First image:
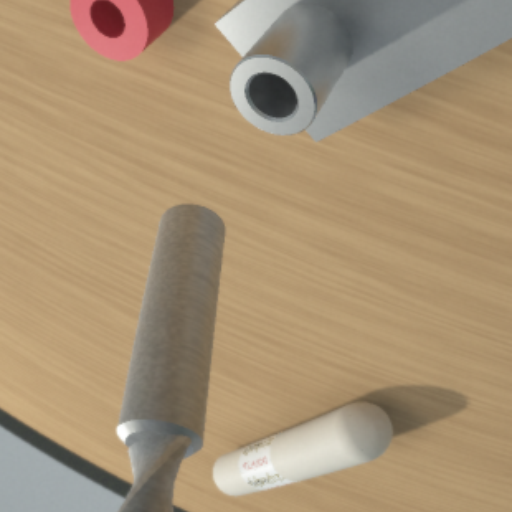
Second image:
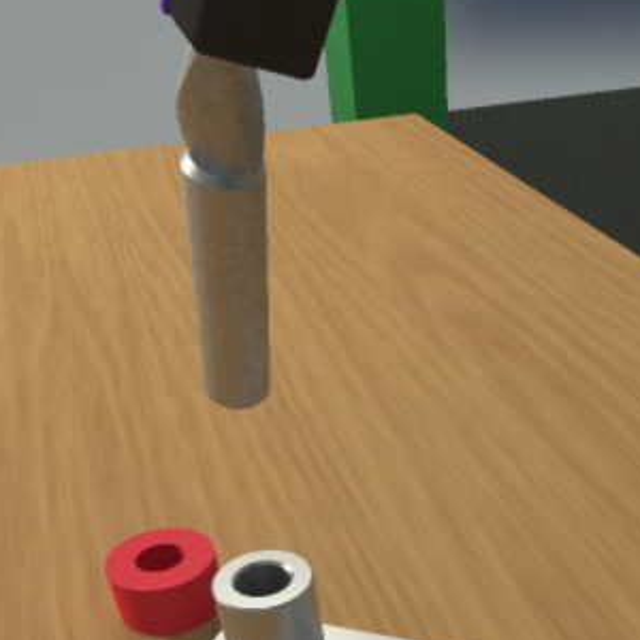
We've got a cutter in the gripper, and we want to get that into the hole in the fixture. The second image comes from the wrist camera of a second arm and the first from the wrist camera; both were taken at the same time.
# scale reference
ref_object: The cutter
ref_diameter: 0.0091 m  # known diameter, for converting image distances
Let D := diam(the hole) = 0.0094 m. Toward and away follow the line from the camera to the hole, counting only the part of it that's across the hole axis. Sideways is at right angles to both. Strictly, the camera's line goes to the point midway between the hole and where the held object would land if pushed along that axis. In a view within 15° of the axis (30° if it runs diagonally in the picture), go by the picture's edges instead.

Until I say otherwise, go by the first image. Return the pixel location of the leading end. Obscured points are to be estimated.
(193, 223)

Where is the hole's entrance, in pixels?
(271, 97)

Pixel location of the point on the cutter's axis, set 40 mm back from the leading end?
(151, 501)

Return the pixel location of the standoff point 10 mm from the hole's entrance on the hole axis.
(247, 129)

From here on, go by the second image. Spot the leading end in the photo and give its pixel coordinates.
(237, 390)

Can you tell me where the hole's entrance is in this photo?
(262, 578)

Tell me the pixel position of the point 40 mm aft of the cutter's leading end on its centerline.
(219, 94)

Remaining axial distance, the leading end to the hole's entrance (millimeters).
33.5 mm

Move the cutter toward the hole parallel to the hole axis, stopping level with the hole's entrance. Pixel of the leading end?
(275, 583)

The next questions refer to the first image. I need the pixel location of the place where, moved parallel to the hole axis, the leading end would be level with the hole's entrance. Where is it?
(284, 94)

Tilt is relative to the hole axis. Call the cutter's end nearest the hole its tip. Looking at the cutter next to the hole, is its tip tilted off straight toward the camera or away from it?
Its tip is tilted off away from the camera.

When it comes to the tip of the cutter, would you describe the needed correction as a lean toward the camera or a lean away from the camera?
Toward

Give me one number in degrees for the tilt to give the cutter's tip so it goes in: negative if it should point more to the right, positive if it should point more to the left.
-18°

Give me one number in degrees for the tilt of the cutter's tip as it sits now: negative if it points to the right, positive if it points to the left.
+18°

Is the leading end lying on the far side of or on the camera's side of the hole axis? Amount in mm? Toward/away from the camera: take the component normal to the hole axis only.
camera's side, 2.4 mm

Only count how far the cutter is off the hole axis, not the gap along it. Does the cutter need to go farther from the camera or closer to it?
Farther from the camera, by 2.4 mm.
